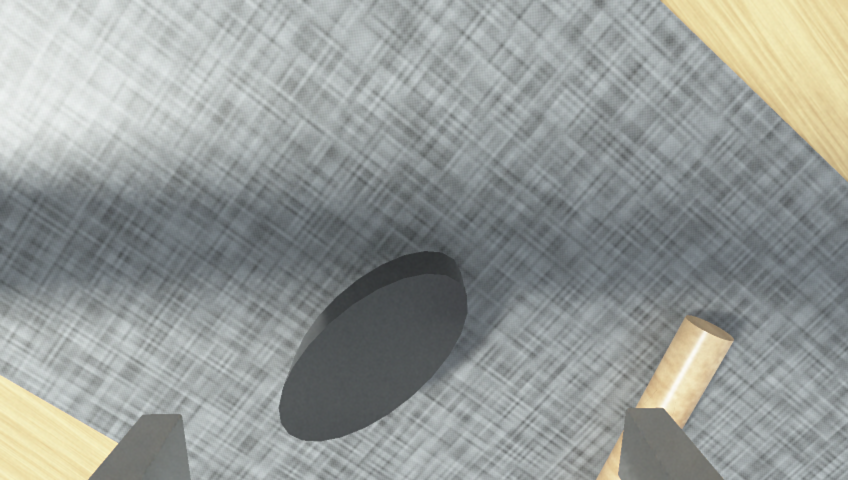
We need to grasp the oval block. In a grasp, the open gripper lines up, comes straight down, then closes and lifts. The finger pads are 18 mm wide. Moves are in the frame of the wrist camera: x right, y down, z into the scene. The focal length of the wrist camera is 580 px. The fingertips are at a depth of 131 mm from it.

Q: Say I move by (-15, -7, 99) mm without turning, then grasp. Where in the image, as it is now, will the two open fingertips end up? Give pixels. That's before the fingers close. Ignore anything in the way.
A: (251, 339) and (499, 337)

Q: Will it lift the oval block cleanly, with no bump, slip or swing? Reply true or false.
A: true
